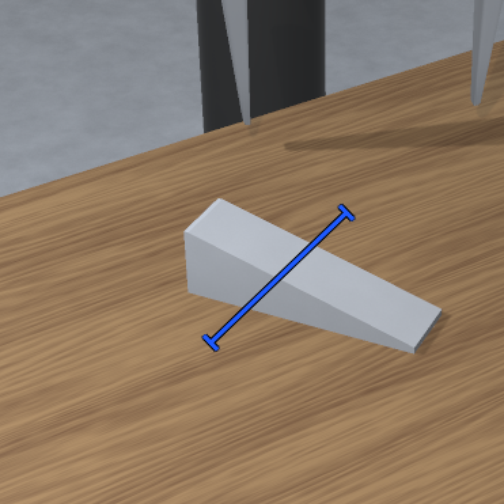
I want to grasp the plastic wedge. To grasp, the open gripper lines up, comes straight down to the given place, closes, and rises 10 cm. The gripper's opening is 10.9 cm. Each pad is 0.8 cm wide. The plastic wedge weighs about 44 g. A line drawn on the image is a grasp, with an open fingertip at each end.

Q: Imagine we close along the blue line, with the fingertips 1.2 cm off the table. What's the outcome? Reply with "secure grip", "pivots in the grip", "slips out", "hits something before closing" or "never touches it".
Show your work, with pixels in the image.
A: Open fingertips: [210, 342] and [346, 212]
Way in: clear.
The fingers overlap it by 0.9 cm from their tips.
Width at the pads: 2.8 cm
Once gripped, the pads press on it head-on.
Weight: about 44 g
Center of mass: [282, 275], 0.1 cm horizontally from the middle of where it's gripped
The pads can hold that.
Answer: secure grip
